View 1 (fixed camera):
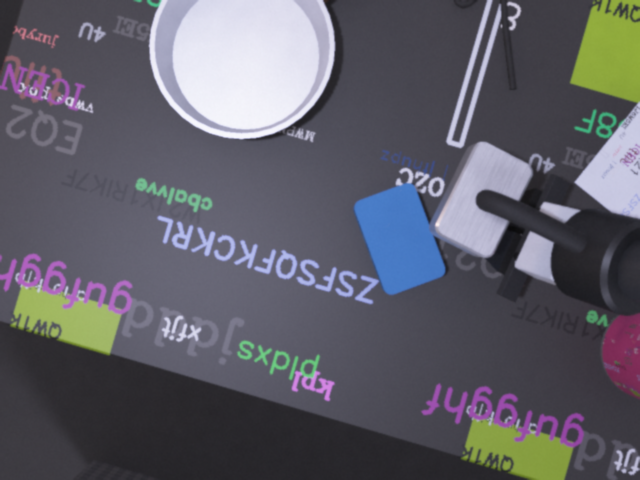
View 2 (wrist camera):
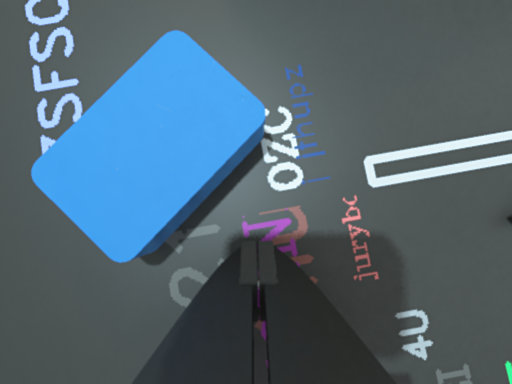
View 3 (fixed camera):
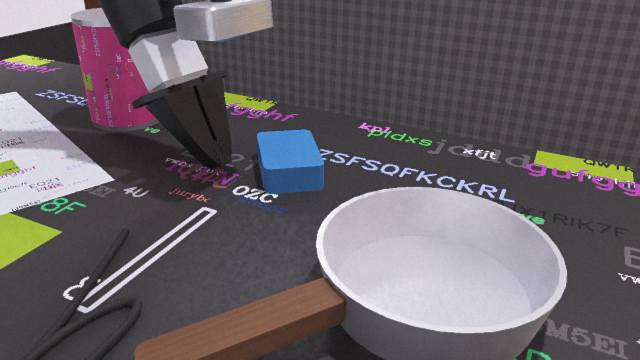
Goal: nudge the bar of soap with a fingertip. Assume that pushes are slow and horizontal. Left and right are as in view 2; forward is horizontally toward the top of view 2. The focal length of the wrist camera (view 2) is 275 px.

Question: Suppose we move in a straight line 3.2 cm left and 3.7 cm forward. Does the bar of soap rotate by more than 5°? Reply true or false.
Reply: false

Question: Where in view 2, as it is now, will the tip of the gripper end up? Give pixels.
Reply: (179, 167)
